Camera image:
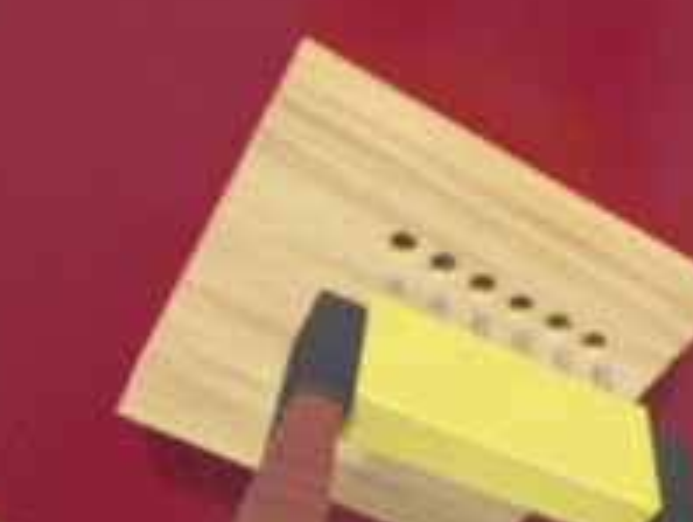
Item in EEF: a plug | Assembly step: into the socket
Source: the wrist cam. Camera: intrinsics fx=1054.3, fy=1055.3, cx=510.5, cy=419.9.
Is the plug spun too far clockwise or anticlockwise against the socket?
anticlockwise
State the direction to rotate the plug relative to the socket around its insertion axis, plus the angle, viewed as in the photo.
clockwise, 4°
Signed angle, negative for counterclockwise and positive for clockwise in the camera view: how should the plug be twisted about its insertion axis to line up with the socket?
4°
